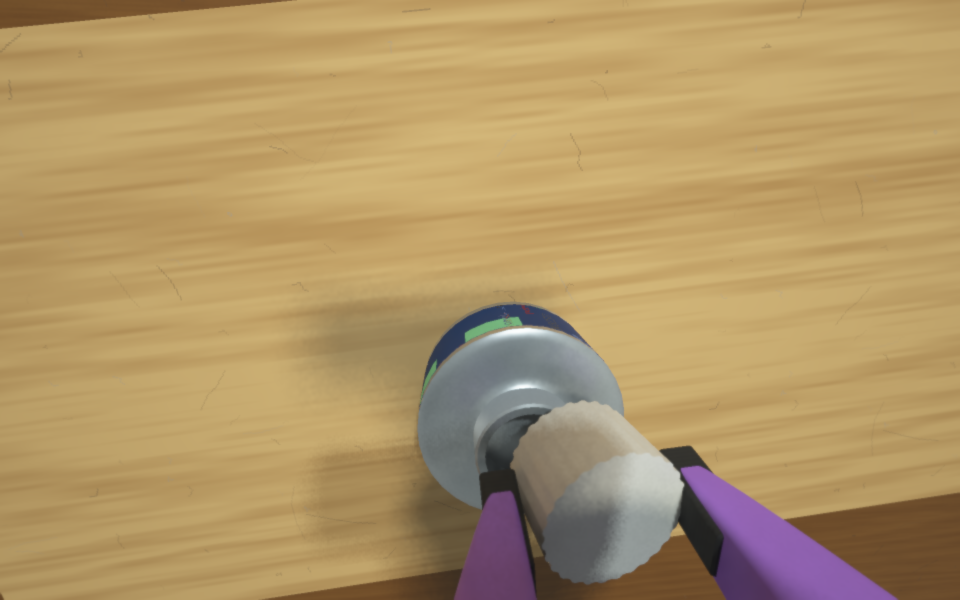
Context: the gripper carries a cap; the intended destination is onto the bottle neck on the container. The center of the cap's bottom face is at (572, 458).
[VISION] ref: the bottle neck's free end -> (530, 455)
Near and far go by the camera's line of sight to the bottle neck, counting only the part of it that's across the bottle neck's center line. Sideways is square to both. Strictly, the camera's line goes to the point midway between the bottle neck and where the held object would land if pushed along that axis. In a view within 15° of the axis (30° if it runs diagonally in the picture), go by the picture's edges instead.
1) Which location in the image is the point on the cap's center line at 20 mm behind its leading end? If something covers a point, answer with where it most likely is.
(613, 517)
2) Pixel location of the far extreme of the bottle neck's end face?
(547, 496)
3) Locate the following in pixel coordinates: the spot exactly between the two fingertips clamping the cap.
(586, 476)
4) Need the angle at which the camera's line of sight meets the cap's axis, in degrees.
47°
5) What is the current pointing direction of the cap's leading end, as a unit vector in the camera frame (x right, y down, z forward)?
[-0.25, -0.28, 0.92]
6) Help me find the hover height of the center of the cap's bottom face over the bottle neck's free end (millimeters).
3.5 mm
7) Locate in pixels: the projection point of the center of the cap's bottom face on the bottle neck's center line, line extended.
(533, 463)
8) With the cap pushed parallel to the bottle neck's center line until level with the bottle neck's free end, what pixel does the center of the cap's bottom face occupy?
(568, 450)
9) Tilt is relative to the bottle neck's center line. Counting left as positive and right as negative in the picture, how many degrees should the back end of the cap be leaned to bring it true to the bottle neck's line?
9°
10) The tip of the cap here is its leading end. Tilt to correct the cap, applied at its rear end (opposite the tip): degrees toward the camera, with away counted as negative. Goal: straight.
6°
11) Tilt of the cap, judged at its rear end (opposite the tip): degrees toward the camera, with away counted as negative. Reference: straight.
-6°
